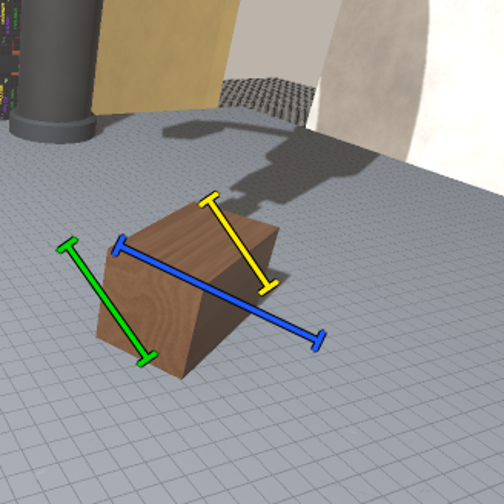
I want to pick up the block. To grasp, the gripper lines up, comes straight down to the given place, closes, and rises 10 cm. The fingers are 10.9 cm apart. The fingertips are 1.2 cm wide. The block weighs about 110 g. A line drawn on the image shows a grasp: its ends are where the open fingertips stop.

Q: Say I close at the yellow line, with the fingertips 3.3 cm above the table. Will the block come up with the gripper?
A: No
